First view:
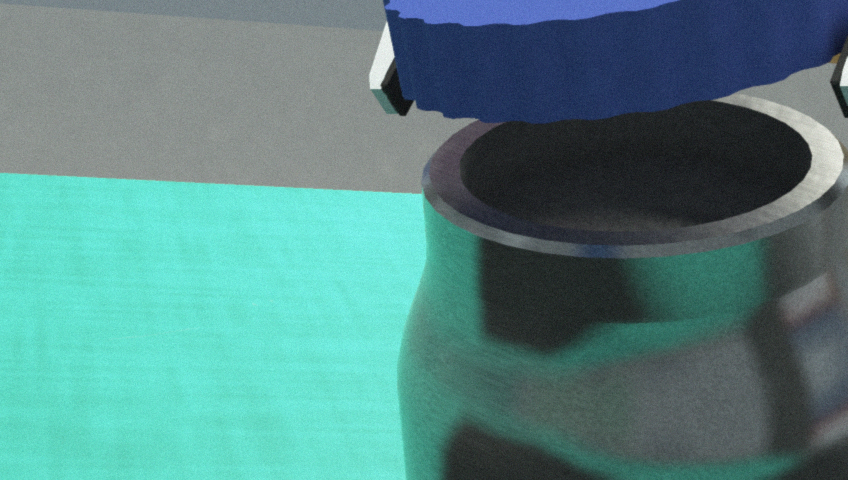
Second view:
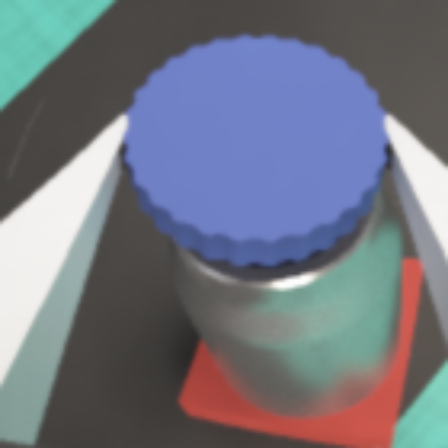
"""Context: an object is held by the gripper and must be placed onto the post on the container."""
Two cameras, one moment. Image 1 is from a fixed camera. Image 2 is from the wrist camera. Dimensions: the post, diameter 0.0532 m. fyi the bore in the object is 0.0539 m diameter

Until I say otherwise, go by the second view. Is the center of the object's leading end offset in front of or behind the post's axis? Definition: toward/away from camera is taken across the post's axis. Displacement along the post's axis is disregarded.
behind
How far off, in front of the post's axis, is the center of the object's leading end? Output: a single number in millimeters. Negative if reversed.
-1
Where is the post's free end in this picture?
(271,192)
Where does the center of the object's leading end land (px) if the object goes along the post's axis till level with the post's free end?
(264,191)
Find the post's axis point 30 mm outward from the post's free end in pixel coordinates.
(254,119)
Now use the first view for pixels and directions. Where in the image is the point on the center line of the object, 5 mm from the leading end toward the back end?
(633,1)
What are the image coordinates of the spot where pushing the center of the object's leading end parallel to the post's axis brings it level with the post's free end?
(643,160)
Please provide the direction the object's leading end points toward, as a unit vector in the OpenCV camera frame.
[0.19, 0.92, 0.34]
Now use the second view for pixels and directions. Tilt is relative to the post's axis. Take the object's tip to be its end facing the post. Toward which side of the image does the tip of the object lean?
Left
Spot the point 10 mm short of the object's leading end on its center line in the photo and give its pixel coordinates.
(256,130)
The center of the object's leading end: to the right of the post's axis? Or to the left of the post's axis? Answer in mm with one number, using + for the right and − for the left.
-2
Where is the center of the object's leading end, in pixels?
(256,156)
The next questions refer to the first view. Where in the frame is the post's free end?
(633,157)
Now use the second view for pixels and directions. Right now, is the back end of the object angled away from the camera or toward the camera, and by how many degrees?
Toward the camera, 2 degrees
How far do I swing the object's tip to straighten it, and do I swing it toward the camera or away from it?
2°, toward the camera
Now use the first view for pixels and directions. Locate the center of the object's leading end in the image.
(639,41)
